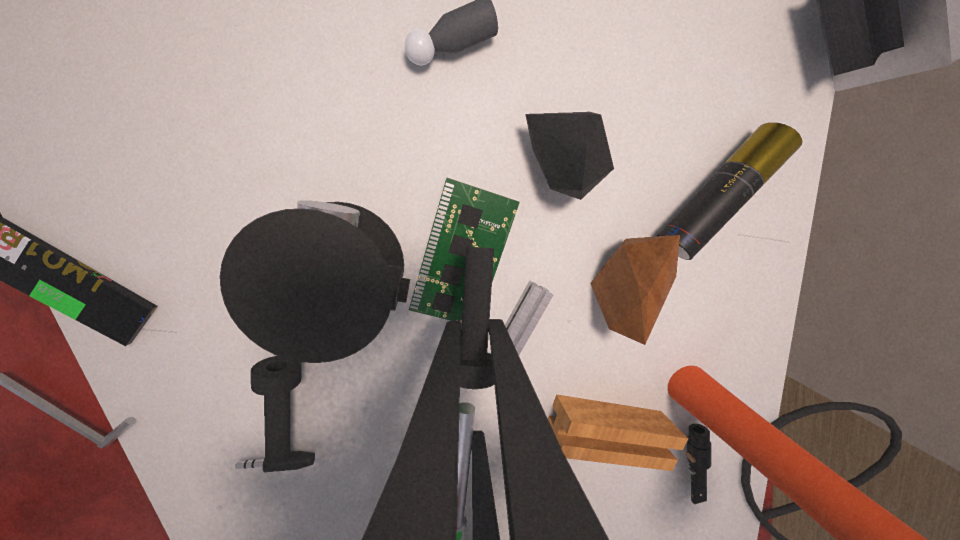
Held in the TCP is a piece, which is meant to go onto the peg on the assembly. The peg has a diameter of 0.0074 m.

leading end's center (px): (471,378)
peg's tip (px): (465,408)
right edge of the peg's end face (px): (475,409)
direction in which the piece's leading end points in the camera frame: [-0.06, 1.00, 0.05]
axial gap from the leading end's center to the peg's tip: 12.7 mm
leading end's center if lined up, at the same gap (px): (468,377)
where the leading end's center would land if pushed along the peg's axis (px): (468,409)

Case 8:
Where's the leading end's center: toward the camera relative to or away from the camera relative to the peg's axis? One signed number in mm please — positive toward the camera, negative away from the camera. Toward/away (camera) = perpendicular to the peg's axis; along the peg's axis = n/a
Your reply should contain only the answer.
+0.5

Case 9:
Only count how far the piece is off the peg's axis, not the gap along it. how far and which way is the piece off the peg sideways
1.2 mm right

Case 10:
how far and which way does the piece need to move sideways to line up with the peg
1.2 mm left

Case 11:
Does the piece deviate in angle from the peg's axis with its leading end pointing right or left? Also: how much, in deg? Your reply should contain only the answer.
right, 2°

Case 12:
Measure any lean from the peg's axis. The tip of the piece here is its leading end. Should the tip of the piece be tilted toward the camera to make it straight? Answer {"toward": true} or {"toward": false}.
{"toward": false}

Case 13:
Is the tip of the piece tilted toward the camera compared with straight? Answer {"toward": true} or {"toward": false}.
{"toward": true}
